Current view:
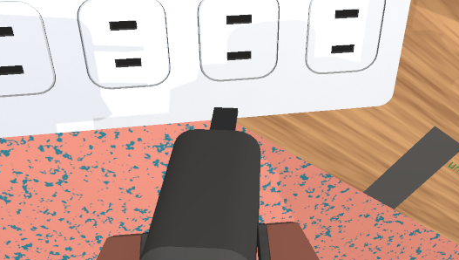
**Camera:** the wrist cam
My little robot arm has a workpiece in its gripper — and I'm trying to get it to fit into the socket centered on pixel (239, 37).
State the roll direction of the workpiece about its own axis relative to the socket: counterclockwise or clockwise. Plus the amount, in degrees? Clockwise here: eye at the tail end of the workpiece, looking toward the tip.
0°

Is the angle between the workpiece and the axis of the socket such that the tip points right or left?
right

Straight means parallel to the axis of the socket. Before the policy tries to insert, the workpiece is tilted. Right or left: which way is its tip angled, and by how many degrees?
Right, 11 degrees

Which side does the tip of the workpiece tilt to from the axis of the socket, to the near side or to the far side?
far side

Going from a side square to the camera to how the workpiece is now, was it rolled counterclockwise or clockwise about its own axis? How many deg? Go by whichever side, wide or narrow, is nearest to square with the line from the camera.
8° counterclockwise

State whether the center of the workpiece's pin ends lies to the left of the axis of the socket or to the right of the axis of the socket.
left

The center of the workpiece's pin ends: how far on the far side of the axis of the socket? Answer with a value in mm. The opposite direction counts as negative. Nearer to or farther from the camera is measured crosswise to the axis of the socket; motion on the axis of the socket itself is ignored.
9.9

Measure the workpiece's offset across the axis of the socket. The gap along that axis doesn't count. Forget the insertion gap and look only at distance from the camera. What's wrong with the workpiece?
Too far from the camera.
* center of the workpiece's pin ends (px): (226, 128)
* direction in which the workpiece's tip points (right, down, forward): [0.03, -0.53, 0.85]
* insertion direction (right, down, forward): [-0.18, -0.53, 0.83]
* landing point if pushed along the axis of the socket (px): (216, 70)
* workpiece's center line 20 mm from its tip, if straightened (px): (235, 179)
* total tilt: 12°
